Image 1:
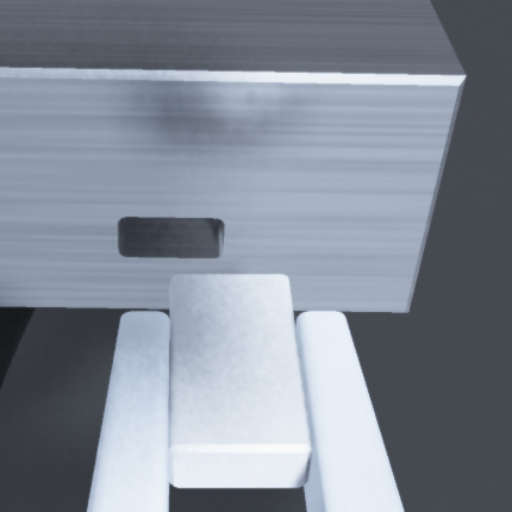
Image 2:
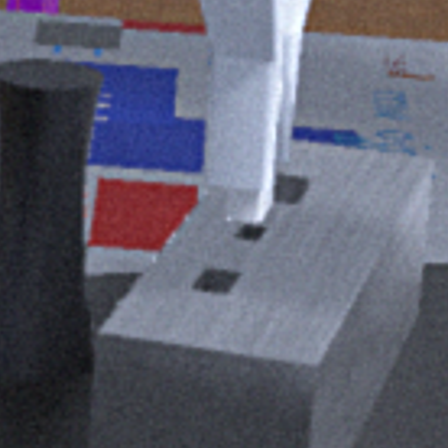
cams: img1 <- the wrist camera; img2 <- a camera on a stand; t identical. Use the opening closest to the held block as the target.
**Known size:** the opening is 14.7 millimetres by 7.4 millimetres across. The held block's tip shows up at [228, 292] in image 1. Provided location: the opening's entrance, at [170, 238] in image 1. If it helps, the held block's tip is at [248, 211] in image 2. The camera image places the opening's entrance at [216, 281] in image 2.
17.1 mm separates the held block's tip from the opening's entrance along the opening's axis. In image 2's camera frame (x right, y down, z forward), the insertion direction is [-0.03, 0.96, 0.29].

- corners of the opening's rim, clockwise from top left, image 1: [117, 216], [225, 218], [222, 258], [118, 257]
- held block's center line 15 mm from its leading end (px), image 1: [234, 389]
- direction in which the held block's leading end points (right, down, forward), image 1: [0.00, -0.61, 0.79]
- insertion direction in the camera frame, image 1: [0.00, -0.61, 0.79]
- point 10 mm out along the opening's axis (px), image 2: [220, 232]
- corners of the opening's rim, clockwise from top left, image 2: [205, 267], [243, 272], [227, 295], [189, 289]
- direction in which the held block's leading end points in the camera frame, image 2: [-0.03, 0.96, 0.29]
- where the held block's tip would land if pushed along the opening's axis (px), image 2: [241, 296]
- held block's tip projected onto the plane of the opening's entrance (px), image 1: [223, 203]
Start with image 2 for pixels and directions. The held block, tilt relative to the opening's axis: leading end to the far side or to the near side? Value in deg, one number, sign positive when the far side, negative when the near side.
0
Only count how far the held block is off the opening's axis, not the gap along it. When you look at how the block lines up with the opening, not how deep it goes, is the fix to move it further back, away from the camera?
Yes
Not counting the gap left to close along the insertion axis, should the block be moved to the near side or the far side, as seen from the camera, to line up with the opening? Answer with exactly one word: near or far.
far
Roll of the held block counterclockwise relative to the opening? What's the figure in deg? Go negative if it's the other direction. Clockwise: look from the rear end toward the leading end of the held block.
+1
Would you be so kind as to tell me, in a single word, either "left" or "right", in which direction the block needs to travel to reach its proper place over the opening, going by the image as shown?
left
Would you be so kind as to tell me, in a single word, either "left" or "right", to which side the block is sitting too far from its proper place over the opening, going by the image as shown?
right
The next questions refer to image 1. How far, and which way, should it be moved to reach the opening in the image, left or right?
7 mm left
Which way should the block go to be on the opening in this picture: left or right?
left
